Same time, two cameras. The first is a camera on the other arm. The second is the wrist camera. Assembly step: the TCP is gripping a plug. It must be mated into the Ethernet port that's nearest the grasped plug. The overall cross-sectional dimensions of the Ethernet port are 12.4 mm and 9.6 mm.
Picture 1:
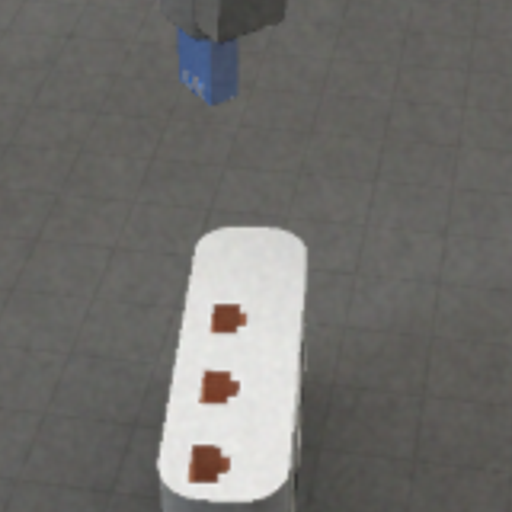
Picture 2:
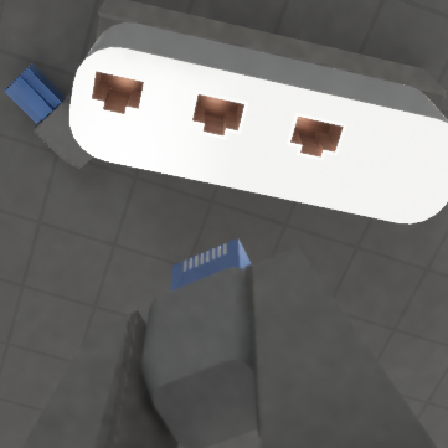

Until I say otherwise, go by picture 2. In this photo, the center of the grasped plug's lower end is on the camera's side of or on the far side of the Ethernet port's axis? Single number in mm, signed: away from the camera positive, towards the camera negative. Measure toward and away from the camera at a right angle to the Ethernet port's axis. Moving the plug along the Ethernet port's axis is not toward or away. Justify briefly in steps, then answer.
Picture 2: leading end at (214, 267), Ethernet port at (218, 112)
Picture 1: leading end at (209, 89), Ethernet port at (215, 387)
Let g be the gap along the axis, d the offset away from picture 2's camera, and s the offset to the right in picture 2
s ≈ -1.0 mm
In picture 2 it looks 24.7 mm out along the axis: 0.3 g + 0.95 d + 0.01 s = 24.7
In picture 1 it looks 59.3 mm out along the axis: 0.74 g + 0.08 d + 0.67 s = 59.3
Solving: g = 81.0 mm, d = 0.4 mm
=> 0.4
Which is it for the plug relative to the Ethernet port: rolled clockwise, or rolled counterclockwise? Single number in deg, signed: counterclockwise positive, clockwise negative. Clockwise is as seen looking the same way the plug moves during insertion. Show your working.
Across its leading end, its midline runs from (182, 280) to (246, 253)
Matched to the Ethernet port, that would run from (179, 260) to (248, 274)
So it's rolled about 38° counterclockwise
=> 38
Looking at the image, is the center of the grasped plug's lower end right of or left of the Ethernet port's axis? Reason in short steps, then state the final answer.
Leading end at (214, 267), Ethernet port at (218, 112)
Gap along the axis ≈ 81.2 mm
Pushed straight in, it lands at (214, 114)
Its miss has a component of 3.8 px left
Scale that way ≈ 3.87 px/mm
Offset = 3.8 / 3.87 = 1.0 mm
=> Left
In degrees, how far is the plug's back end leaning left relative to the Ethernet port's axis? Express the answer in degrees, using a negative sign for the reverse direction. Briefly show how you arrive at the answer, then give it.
Leading end at (214, 267)
30 mm back along its center line: (213, 382)
If it were straight, that would be at (213, 382)
The difference has a component of 0.0 px right
At about 7.88 px/mm, that's 0.0 / 7.88 = 0.0 mm
Its back end leans asin(0.0 / 30) = 0° that way
=> 0
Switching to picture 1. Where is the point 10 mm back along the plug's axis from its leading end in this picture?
(207, 42)
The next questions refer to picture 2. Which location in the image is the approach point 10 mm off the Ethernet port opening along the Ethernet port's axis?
(218, 124)
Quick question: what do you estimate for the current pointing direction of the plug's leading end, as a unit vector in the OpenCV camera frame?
[0.01, -0.46, 0.89]
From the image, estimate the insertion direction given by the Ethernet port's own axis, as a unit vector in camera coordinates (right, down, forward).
[0.01, -0.46, 0.89]
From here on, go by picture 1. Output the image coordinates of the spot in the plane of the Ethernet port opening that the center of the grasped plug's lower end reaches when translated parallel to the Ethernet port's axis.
(218, 389)
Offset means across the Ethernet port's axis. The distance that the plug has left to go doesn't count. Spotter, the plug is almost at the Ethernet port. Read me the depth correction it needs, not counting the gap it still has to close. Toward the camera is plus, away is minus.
-0.9 mm
